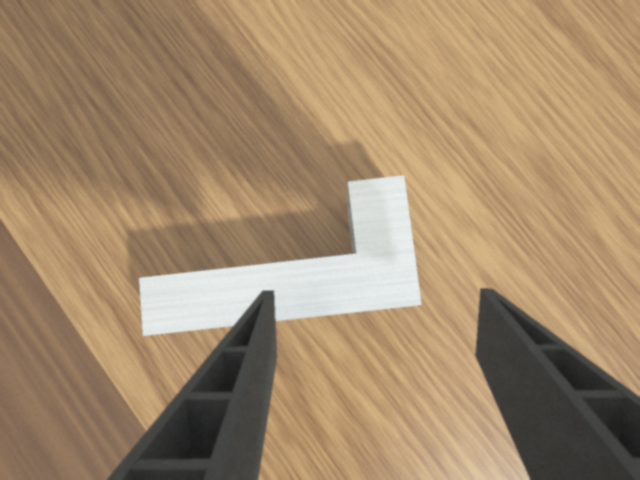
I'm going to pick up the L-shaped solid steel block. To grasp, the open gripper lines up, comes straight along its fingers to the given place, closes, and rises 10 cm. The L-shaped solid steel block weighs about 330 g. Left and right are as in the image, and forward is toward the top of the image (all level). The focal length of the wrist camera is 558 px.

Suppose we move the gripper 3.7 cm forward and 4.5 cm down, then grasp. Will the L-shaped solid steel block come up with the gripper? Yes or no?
Yes

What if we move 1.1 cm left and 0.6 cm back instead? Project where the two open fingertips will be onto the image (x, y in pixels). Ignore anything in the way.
[226, 351] and [428, 350]

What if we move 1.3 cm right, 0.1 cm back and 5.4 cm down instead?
[332, 325] and [474, 324]

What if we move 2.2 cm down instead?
[284, 322] and [455, 321]

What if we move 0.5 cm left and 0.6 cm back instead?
[253, 350] and [455, 349]

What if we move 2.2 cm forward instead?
[277, 225] and [473, 223]

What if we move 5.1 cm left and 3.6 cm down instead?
[113, 322] and [268, 320]
